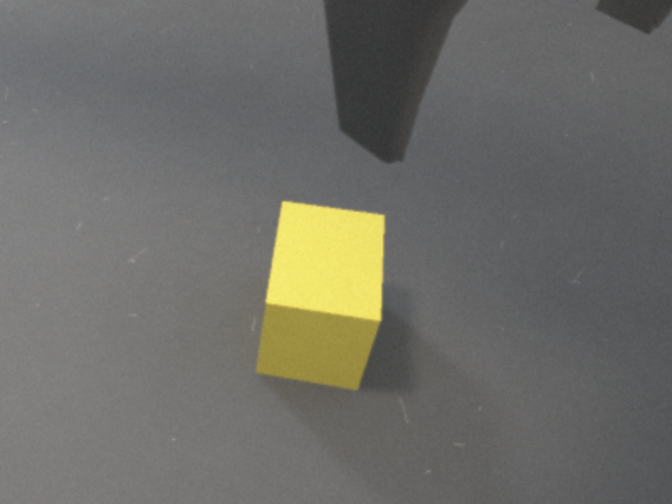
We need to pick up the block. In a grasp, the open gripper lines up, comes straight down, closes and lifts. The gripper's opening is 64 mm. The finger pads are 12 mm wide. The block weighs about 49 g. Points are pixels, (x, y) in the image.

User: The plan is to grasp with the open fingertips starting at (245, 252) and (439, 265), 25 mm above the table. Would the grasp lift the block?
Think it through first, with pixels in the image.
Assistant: Way in: clear.
The fingers overlap it by 11 mm from their tips.
Width at the pads: 34 mm
Once gripped, the pads press on it about 5° from head-on.
Weight: about 49 g
Center of mass: (319, 294), 11 mm horizontally from the middle of where it's gripped
The pads can hold that.
Answer: Yes.
